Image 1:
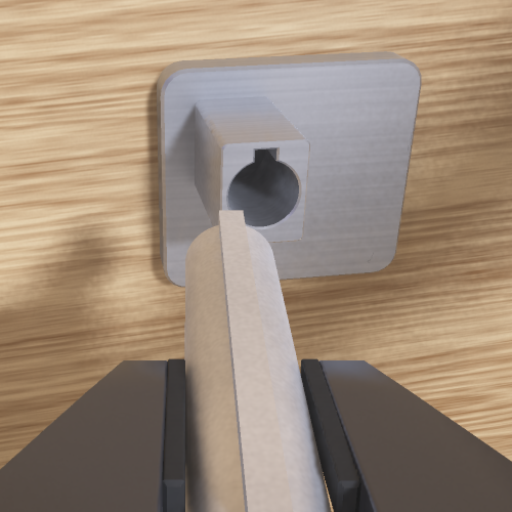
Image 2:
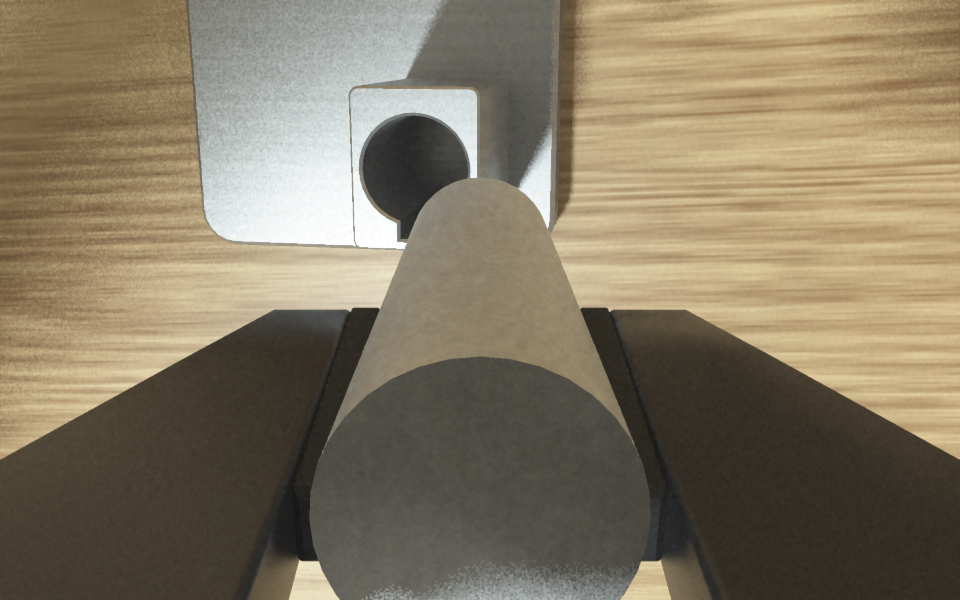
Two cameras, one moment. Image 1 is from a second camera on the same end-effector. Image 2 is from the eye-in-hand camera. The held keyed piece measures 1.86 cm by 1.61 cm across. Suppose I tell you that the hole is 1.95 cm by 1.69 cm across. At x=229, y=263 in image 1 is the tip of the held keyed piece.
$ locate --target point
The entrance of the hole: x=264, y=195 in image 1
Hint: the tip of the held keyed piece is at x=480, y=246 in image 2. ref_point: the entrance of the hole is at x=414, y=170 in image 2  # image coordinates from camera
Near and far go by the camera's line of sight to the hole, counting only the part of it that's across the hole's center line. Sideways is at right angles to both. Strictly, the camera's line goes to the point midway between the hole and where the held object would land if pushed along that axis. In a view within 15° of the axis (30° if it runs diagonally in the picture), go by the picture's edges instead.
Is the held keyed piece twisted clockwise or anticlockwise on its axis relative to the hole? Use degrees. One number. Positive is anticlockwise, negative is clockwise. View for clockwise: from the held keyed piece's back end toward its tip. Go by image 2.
0
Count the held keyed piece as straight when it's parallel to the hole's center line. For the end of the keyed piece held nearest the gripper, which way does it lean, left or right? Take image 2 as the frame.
right
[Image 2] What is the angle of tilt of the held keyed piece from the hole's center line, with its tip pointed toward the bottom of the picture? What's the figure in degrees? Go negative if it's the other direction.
1
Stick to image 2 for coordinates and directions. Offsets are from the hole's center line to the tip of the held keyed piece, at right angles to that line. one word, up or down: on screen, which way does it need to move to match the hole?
up
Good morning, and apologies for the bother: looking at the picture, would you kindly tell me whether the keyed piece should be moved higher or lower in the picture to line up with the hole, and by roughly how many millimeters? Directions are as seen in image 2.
Higher, by 3.7 mm
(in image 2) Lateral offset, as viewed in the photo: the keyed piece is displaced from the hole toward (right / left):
Right
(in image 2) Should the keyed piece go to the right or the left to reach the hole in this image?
The left
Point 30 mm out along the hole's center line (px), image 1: x=302, y=255
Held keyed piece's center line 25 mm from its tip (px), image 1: x=238, y=346
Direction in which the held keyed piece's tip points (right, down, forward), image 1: [0.03, -0.46, 0.89]
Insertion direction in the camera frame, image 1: [-0.12, -0.44, 0.89]
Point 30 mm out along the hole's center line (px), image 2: x=361, y=201
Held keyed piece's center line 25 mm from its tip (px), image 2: x=480, y=301
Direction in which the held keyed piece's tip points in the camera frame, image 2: [0.00, -0.25, 0.97]
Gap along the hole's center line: 37.3 mm
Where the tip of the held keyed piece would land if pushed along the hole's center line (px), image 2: x=516, y=196
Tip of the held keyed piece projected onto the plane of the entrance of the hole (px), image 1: x=195, y=185
